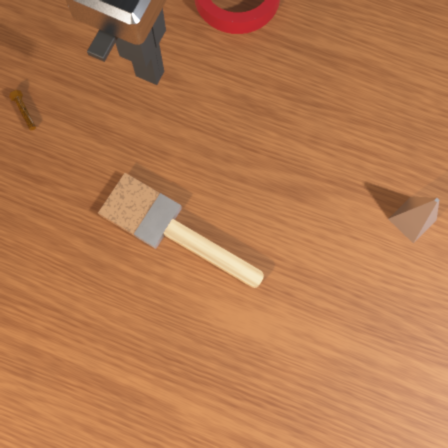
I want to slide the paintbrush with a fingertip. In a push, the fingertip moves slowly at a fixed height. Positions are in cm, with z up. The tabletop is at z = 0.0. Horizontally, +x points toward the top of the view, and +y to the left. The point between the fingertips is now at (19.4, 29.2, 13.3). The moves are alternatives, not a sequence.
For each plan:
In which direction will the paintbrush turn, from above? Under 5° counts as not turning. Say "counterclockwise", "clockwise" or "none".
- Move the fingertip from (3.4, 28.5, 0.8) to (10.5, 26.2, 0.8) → counterclockwise
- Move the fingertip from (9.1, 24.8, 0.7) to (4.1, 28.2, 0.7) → clockwise
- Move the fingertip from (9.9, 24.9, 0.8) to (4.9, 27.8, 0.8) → clockwise
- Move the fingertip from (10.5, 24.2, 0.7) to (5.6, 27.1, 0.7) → clockwise
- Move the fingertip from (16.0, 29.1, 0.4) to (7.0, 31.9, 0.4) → counterclockwise
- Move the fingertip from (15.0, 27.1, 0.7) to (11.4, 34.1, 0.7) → counterclockwise
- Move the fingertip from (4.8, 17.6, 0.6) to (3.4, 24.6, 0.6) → clockwise
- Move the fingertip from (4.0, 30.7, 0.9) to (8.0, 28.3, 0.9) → none
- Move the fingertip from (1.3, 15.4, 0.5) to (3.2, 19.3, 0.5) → none
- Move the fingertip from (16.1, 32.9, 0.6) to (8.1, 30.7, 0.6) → counterclockwise
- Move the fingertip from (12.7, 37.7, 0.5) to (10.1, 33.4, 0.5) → none
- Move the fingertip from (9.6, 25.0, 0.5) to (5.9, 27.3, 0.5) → clockwise
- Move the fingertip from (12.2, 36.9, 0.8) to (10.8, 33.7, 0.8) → none
